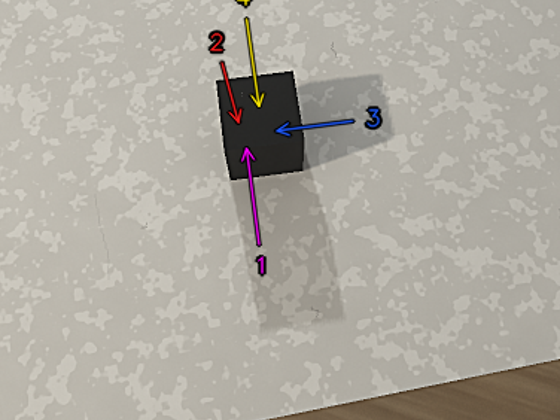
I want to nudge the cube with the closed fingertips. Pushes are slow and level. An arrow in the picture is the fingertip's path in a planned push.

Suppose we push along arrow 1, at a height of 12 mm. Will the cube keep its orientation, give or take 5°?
No.
